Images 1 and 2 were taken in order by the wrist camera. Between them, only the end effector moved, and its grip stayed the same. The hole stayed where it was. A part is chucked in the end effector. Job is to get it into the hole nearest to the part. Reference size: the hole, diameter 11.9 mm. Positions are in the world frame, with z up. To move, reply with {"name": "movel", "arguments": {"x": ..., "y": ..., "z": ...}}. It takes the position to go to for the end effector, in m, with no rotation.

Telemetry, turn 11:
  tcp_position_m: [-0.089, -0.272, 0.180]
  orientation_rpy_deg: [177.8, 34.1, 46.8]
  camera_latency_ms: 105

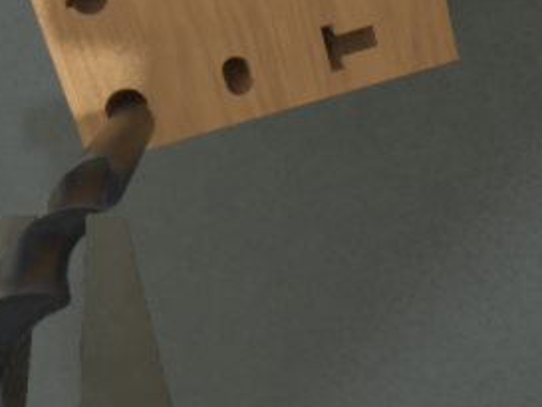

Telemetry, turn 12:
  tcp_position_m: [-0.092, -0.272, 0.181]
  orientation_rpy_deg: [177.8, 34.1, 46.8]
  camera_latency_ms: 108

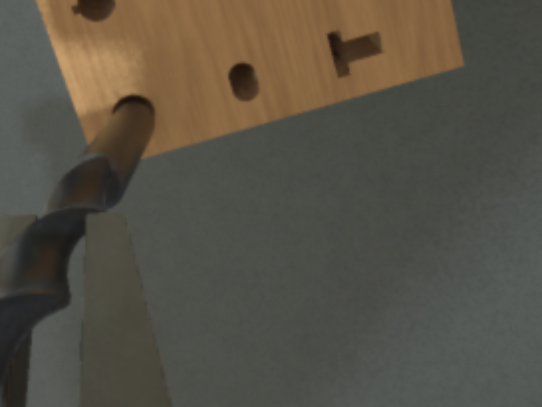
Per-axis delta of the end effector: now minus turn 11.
[-0.003, 0.000, 0.001]
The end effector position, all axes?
[-0.092, -0.272, 0.181]
